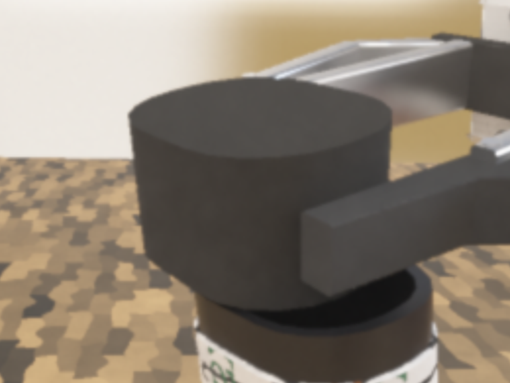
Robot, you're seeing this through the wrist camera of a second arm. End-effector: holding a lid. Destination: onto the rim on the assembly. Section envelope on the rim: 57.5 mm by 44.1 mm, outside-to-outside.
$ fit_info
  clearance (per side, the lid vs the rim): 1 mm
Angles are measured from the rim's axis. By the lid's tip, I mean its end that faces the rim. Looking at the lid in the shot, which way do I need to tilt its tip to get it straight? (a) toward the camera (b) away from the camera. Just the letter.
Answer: a
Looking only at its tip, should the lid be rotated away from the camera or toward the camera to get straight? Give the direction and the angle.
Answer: Toward the camera, 4°
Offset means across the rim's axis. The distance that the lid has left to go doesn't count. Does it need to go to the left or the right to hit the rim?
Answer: right
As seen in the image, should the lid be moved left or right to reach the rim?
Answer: Right
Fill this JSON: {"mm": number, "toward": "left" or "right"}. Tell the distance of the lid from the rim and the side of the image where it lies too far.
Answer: {"mm": 10.7, "toward": "left"}
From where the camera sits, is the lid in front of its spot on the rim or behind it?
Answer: behind
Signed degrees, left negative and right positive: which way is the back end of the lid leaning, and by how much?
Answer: +3°
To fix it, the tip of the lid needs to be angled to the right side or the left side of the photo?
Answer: It needs to be angled to the right side.
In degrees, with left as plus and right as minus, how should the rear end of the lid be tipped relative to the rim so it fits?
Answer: +3°
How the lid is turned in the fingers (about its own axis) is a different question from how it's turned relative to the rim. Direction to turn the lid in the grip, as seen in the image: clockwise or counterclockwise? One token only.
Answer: clockwise
